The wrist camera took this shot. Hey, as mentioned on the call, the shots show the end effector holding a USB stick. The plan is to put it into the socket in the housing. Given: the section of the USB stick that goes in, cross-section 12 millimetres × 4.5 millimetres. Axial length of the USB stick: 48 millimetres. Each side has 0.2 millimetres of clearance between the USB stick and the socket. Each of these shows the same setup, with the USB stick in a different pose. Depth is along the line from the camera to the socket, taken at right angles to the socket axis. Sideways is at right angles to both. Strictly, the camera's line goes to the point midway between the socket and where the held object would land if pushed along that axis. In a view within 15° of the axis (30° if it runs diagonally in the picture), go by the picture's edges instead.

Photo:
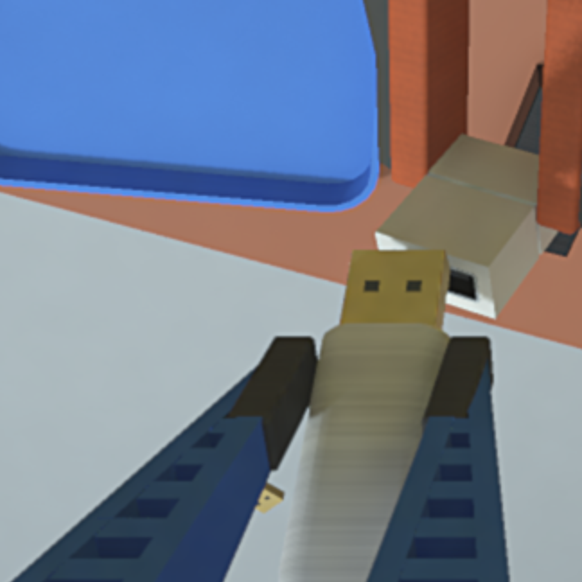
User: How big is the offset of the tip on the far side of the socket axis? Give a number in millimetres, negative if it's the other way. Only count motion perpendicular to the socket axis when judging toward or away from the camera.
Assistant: -4.4
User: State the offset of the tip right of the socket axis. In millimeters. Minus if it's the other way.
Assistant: -4.9
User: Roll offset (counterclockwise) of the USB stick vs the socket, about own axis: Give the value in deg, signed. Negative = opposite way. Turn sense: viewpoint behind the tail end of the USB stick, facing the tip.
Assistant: -2.1
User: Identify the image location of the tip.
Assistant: [401, 257]

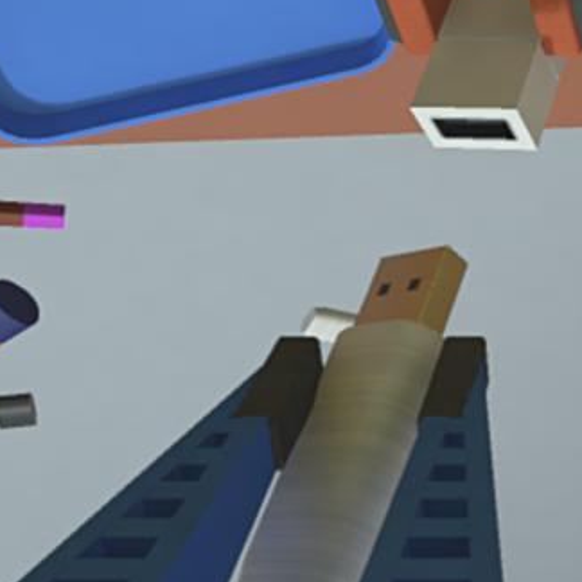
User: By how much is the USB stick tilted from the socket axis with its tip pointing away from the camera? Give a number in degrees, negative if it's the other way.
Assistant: +2.3
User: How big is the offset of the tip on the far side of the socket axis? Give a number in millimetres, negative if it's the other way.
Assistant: -11.7
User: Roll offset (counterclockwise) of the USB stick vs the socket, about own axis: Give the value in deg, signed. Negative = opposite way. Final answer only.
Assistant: +18.8
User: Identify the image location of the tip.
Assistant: [424, 259]

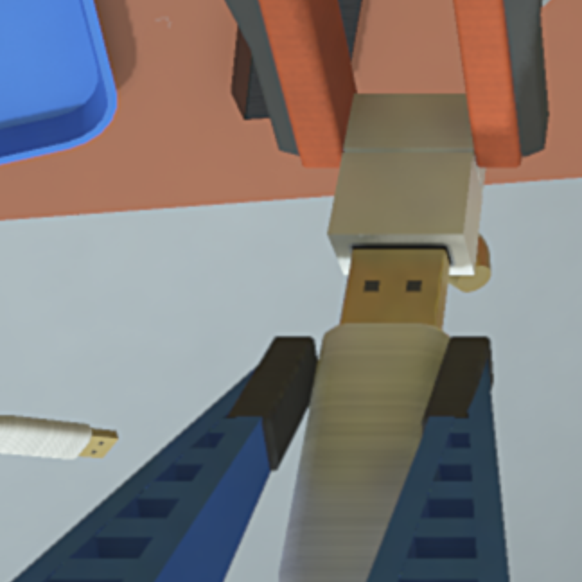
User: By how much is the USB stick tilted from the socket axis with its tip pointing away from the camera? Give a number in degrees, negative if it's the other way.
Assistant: 0.0
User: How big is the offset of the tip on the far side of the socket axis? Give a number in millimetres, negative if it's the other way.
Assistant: 0.0
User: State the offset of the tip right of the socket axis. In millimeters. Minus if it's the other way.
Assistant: 0.0
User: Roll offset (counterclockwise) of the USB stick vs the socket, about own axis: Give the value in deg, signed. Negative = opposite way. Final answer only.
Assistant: 0.0
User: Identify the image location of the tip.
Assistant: [401, 257]

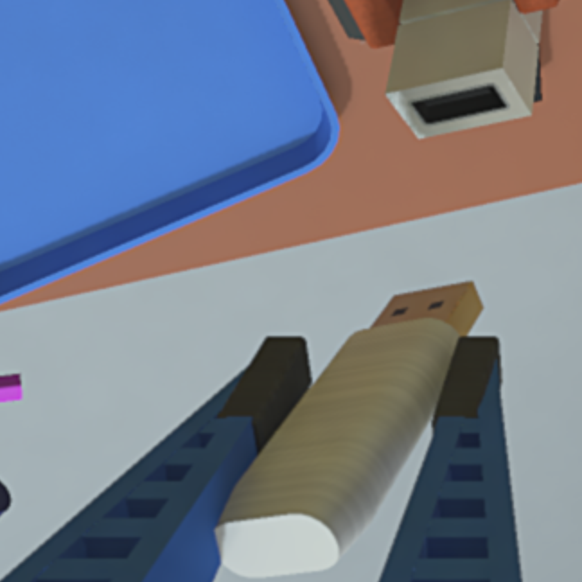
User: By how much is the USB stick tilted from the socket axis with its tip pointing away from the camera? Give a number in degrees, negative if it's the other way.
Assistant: +24.5
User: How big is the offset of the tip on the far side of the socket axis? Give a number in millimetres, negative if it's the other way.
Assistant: +12.8
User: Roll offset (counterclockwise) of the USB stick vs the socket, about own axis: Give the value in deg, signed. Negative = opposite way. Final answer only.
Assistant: +1.3
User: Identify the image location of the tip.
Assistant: [438, 301]

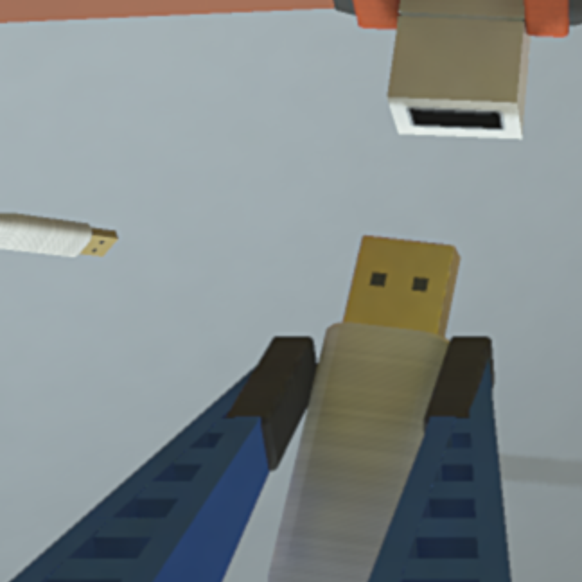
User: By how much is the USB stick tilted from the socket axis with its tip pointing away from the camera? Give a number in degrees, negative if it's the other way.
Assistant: -5.0
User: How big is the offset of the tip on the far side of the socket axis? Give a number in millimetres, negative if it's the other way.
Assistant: -2.9
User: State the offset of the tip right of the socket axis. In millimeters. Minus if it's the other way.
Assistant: -3.7
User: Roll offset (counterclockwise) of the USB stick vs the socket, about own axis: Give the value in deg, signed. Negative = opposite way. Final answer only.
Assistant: +2.7
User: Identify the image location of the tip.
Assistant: [412, 245]

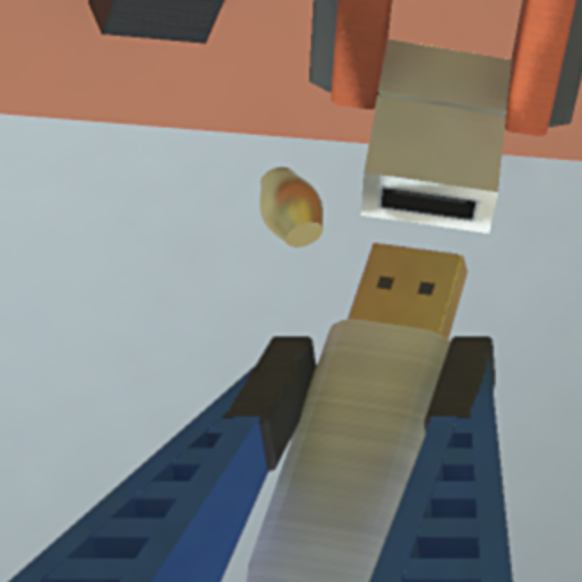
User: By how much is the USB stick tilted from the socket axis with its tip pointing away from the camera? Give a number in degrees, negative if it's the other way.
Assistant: -4.5
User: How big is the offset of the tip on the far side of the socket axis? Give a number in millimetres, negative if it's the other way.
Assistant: 0.0
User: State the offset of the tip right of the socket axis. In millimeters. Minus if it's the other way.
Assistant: 0.0
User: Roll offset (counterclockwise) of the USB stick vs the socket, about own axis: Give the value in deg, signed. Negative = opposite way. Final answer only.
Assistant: +14.4
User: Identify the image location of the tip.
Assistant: [421, 256]

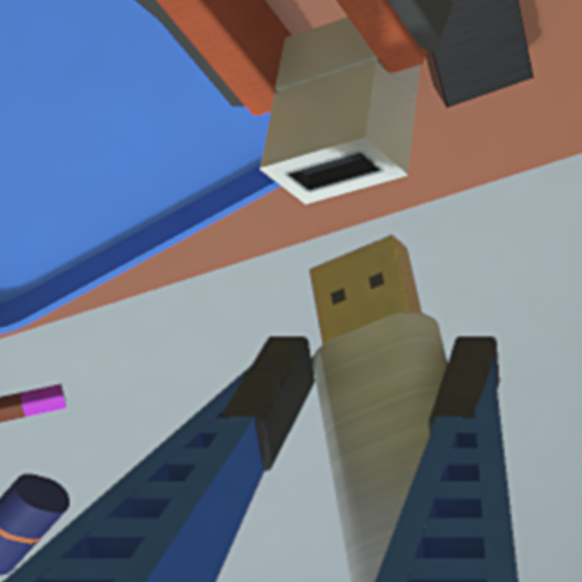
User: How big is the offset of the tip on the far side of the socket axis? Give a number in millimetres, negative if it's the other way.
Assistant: -4.4
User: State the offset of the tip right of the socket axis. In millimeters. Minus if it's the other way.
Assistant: +4.6
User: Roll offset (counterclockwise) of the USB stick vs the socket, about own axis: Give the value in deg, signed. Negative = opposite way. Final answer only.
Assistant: -7.9
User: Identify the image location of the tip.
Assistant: [358, 257]
